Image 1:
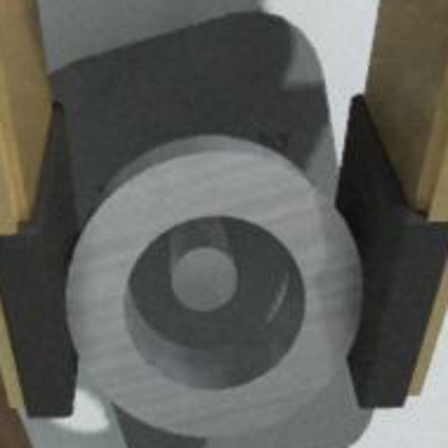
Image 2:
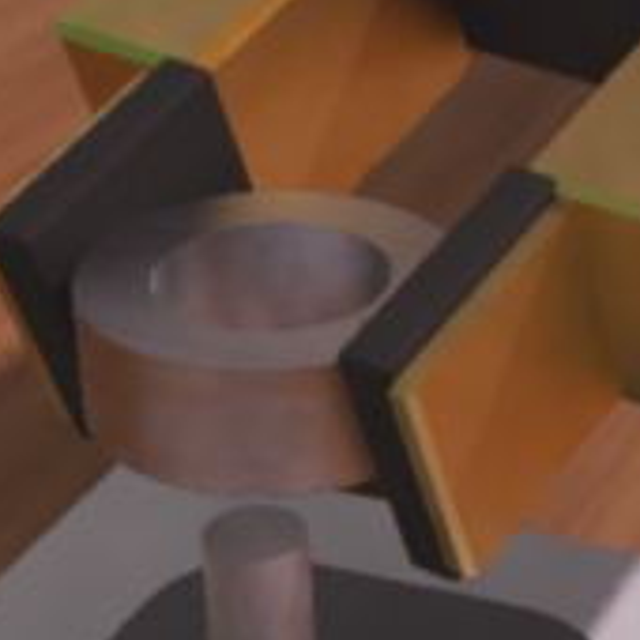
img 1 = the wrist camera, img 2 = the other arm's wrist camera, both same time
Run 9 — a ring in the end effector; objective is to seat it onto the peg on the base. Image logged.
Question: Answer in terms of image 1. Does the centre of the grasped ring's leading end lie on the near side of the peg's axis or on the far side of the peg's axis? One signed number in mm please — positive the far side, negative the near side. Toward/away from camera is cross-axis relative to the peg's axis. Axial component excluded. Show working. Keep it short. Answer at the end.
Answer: Image 1: leading end at [208, 274], peg at [204, 280]
Image 2: leading end at [280, 398], peg at [255, 532]
Let g be the gap along the axis, d the offset away from image 1's camera, and s the offset to the right in image 1
s ≈ 0.6 mm
In image 1 it looks -0.6 mm out along the axis: 0.3 g + 0.95 d - 0.01 s = -0.6
In image 2 it looks 11.4 mm out along the axis: 0.84 g - 0.46 d - 0.3 s = 11.4
Solving: g = 11.5 mm, d = -4.2 mm
Answer: -4.2
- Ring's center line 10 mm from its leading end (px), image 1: [213, 301]
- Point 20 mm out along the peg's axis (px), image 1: [213, 332]
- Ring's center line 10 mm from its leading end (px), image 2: [274, 296]
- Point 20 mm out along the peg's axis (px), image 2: [241, 333]
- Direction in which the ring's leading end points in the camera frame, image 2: [-0.07, 0.87, 0.48]
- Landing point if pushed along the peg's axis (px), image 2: [287, 510]
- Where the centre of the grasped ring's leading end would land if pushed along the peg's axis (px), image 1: [203, 249]
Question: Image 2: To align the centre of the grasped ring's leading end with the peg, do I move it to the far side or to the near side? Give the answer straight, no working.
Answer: Near side
